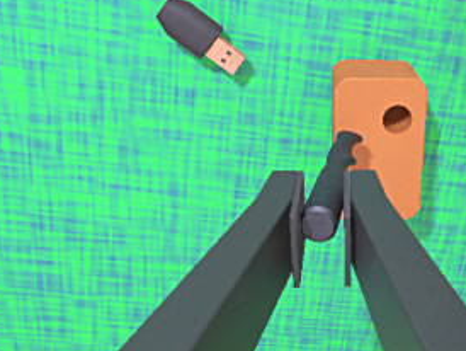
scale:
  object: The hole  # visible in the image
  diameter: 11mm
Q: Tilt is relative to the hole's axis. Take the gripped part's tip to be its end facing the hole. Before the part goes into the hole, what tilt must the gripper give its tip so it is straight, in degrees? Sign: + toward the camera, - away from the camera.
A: +6°
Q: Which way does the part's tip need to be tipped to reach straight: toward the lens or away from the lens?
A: Toward the lens, by 6°.
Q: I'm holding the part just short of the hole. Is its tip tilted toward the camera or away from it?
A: Away from the camera.
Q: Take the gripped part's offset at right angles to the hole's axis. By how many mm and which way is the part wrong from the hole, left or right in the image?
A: 18.0 mm left
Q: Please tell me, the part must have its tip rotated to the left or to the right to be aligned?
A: To the left.
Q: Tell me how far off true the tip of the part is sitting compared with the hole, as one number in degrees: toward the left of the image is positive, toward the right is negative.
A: -9°
